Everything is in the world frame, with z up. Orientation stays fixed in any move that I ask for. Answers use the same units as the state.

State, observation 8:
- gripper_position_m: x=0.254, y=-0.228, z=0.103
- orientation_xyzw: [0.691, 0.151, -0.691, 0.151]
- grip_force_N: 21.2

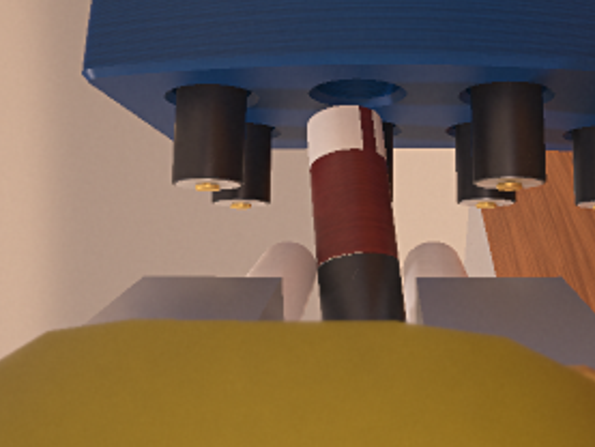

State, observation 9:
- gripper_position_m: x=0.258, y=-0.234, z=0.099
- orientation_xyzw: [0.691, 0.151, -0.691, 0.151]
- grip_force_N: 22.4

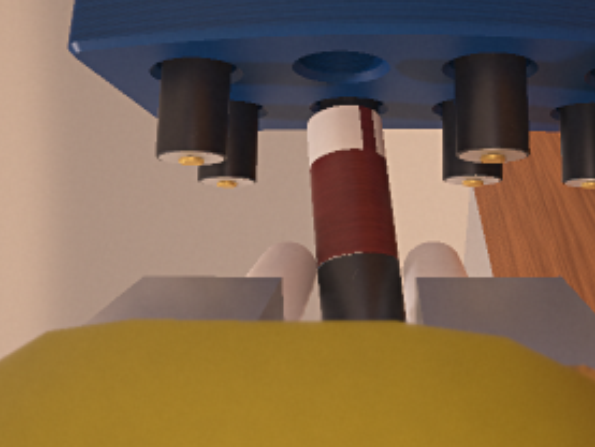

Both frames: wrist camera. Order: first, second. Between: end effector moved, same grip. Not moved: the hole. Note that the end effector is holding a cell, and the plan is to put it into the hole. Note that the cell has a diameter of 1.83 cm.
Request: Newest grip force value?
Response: 22.4 N
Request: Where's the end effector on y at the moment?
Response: -0.234 m
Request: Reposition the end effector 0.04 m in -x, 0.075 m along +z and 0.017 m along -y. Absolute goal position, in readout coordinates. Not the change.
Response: x=0.218, y=-0.251, z=0.174
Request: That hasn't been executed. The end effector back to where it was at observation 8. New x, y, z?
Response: x=0.254, y=-0.228, z=0.103
